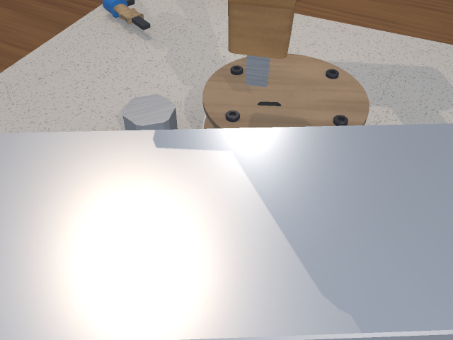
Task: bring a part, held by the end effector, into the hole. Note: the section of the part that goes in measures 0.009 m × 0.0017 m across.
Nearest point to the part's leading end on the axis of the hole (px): (271, 82)
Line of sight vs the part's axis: 56.6°
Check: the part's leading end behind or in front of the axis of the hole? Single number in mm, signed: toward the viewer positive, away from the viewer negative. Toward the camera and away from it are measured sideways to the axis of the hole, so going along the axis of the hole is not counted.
2.8
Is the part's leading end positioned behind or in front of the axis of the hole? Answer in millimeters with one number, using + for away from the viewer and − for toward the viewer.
-2.8
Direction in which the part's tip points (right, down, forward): [-0.02, 0.72, 0.69]
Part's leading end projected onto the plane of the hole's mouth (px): (255, 106)
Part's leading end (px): (256, 85)
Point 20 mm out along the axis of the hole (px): (272, 61)
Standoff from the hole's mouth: 10.7 mm
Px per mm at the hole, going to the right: 2.4
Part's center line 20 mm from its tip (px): (260, 39)
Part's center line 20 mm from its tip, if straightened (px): (258, 39)
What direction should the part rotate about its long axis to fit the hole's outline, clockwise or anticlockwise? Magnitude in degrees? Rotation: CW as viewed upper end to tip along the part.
7.0° anticlockwise
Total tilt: 1.1°
